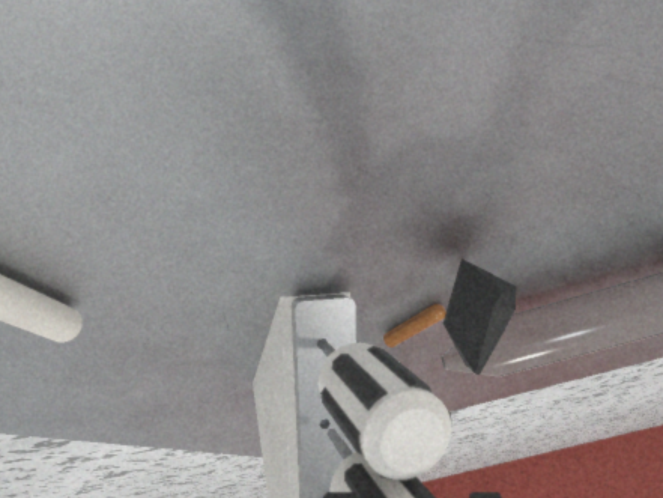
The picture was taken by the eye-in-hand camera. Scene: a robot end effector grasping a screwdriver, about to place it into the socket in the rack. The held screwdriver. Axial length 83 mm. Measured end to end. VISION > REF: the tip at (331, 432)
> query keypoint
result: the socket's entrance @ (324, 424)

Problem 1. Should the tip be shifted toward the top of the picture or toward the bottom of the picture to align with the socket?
down

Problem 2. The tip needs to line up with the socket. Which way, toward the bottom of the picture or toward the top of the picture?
down

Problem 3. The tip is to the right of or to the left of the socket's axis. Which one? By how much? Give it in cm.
left, 0.06 cm

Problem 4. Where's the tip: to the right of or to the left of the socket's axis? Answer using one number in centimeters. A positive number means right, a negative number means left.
-0.06

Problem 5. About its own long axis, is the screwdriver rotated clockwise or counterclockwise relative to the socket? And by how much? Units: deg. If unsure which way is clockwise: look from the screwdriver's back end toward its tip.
Unclear from this view: somewhere between 26 deg clockwise and 12 deg counterclockwise. A closer look or another angle would help.
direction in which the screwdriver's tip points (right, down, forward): [-0.36, -0.18, 0.92]
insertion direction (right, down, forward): [-0.38, -0.24, 0.90]
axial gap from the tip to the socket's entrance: 1.14 cm
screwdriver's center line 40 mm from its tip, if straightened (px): (370, 492)
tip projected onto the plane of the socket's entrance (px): (322, 419)
